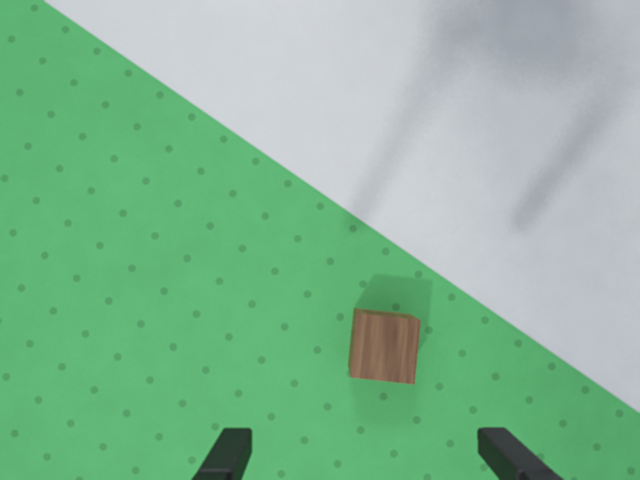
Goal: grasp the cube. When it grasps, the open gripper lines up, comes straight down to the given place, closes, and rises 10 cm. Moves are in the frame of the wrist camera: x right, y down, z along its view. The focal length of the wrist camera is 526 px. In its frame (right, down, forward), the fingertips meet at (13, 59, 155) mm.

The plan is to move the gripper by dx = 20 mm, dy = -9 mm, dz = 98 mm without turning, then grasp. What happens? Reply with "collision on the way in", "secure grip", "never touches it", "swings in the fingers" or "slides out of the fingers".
secure grip

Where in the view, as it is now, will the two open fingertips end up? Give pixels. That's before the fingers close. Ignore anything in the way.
(319, 343) and (456, 343)

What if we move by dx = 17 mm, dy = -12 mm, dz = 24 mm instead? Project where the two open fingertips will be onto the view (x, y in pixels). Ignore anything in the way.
(312, 379) and (506, 379)

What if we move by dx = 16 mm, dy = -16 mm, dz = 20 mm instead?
(308, 370) and (507, 369)

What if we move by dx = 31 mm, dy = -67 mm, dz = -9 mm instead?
(359, 211) and (598, 210)

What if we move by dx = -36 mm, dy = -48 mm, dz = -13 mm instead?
(113, 282) and (357, 281)
